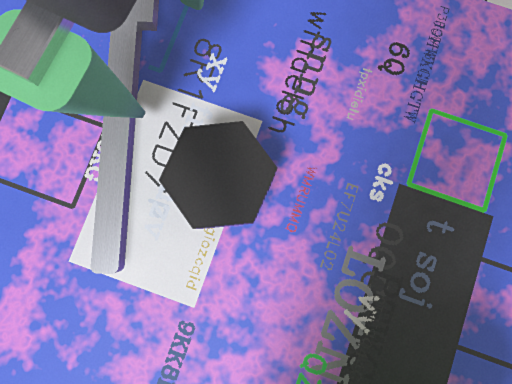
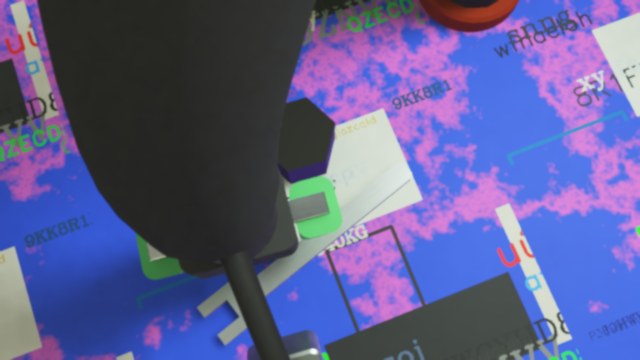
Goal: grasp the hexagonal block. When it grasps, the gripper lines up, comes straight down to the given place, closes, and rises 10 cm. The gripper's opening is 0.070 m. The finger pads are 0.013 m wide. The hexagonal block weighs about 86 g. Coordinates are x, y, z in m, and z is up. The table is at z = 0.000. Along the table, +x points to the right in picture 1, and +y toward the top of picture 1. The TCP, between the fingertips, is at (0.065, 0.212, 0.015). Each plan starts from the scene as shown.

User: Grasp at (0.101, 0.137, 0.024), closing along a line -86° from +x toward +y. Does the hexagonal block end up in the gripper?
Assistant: Yes.

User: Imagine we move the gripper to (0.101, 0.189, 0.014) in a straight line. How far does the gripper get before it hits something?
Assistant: About 0.030 m
